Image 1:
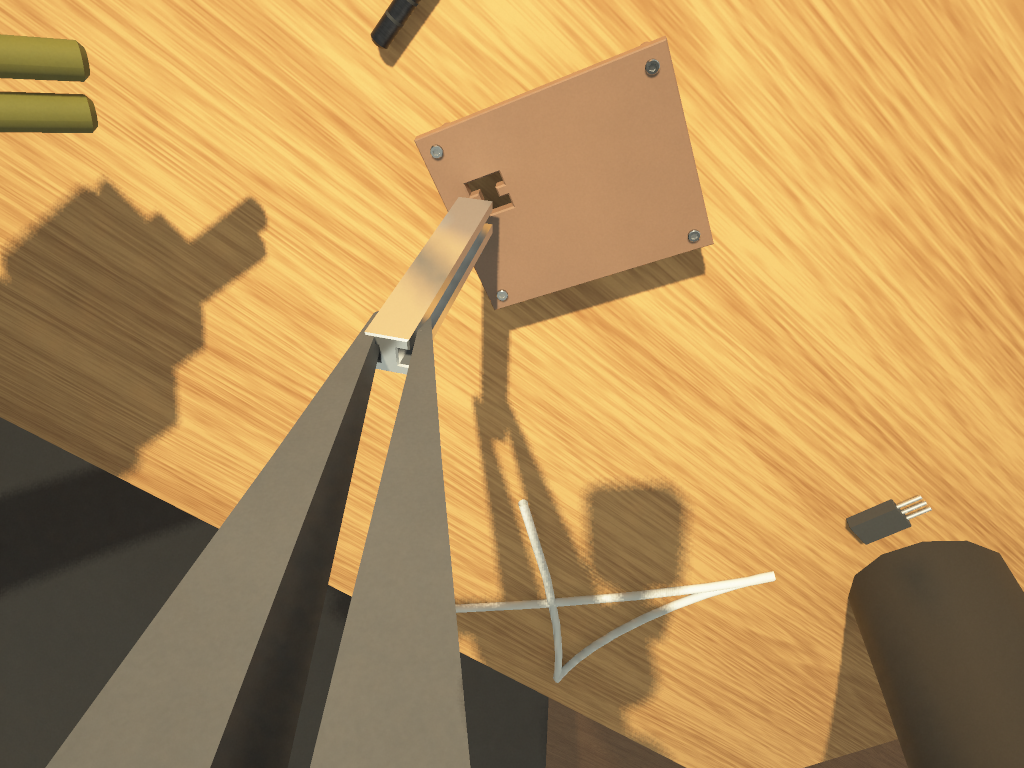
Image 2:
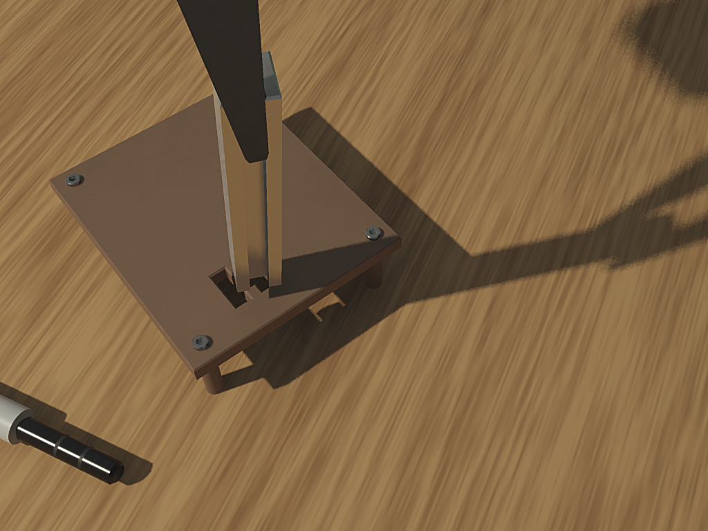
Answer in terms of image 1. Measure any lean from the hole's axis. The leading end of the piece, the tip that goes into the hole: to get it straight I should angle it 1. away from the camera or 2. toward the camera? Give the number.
1
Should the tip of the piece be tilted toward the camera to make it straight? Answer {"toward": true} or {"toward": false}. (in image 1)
{"toward": false}
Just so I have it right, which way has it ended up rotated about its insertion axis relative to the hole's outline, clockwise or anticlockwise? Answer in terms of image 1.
Clockwise
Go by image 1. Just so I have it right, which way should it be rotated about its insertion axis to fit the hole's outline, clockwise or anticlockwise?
Anticlockwise
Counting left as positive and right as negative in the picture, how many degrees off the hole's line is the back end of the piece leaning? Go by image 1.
7°
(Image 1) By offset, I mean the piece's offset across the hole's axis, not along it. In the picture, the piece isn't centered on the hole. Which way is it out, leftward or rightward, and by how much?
Leftward, 2.1 mm
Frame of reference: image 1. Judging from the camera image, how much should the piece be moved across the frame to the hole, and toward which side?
2.1 mm toward the right
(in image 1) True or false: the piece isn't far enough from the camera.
False
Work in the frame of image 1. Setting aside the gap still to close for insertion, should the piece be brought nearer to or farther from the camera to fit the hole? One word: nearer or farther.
nearer
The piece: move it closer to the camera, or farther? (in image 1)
Closer
